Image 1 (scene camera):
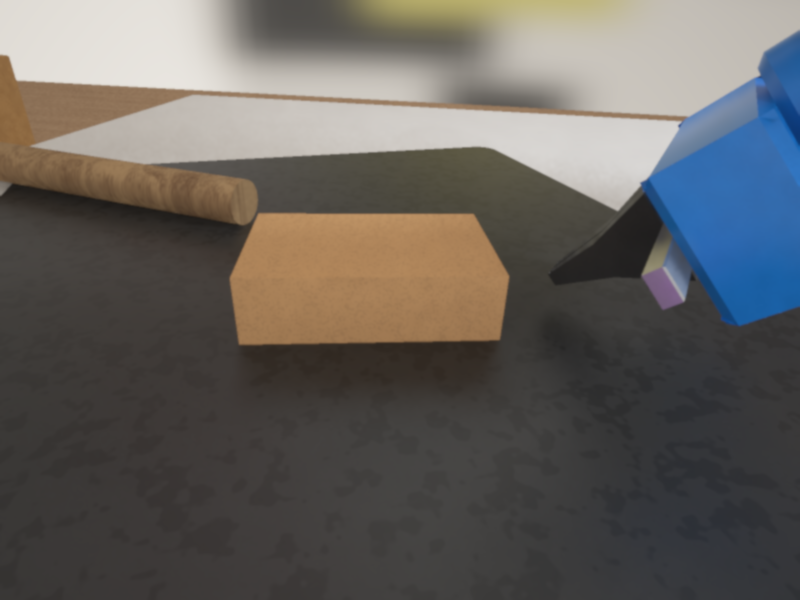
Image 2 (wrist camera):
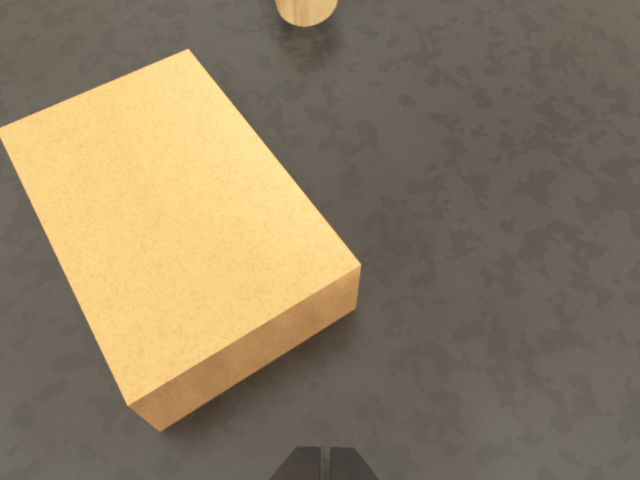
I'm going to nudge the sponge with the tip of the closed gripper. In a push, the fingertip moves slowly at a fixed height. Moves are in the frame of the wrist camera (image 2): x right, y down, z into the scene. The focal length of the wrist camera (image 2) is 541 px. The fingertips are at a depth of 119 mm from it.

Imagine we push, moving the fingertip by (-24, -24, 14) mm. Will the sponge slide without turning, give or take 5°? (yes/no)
yes

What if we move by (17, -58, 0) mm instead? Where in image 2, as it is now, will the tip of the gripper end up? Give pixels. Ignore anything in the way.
(403, 189)
